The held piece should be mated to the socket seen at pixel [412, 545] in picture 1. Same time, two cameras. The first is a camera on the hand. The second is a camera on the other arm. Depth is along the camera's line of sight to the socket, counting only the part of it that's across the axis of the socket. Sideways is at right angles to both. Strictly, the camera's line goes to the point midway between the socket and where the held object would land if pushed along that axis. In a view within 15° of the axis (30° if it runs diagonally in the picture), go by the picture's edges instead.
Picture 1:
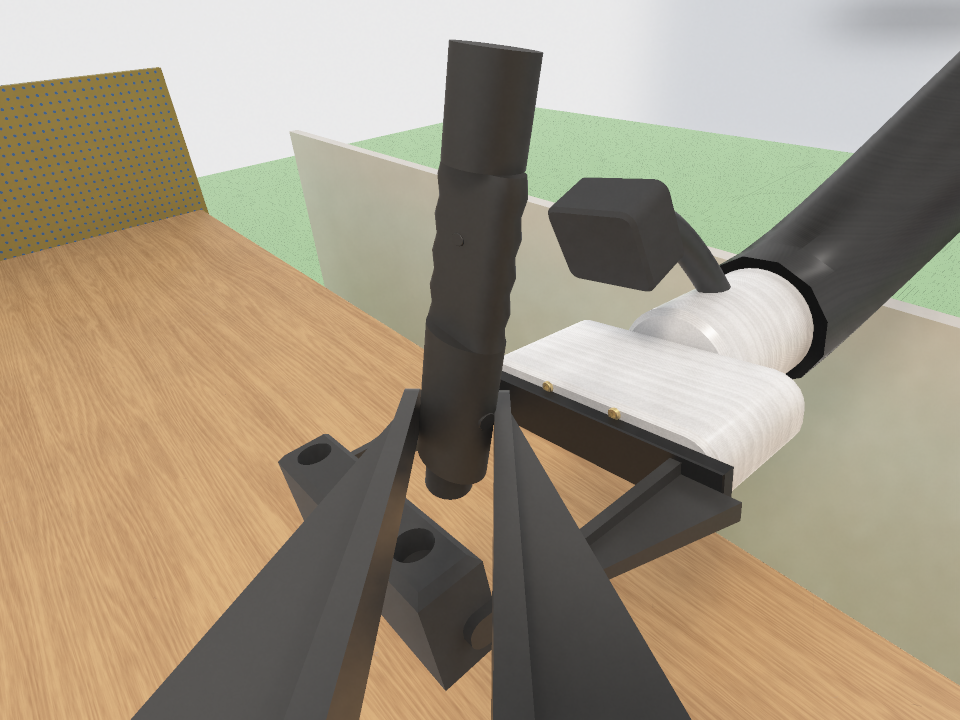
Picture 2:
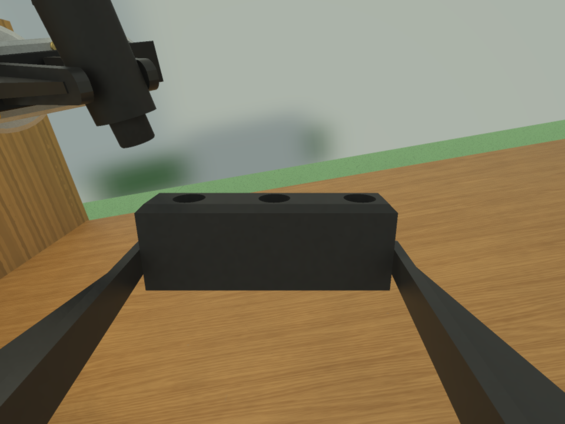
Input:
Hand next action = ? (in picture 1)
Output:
Tilt the held piece's back end 15 degrees to the left and 8 degrees away from the viewer, pivoting on its tip. Shift the held piece 12.4 mm to the left and 7.6 mm away from the viewer. Then push it straight in.
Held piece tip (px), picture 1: [448, 483]
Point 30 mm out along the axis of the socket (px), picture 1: [381, 450]
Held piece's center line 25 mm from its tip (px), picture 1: [458, 394]
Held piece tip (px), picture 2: [138, 141]
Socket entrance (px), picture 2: [189, 198]
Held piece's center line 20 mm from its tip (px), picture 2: [107, 76]
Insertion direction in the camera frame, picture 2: [0.00, 0.95, 0.31]
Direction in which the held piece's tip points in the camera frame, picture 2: [0.23, 0.85, 0.47]
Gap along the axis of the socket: 20.9 mm
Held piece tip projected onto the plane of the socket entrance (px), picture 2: [146, 205]
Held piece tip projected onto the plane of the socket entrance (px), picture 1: [466, 548]
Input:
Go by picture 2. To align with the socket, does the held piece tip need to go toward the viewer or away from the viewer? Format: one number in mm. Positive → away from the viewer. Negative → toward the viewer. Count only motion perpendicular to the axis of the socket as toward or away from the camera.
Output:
3.8
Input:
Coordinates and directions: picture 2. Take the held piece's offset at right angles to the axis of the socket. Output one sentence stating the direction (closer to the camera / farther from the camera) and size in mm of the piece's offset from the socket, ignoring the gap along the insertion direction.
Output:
The piece is 3.8 mm closer to the camera.
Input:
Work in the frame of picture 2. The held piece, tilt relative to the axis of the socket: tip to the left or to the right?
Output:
Right
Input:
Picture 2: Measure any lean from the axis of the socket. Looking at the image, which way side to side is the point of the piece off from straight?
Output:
Right
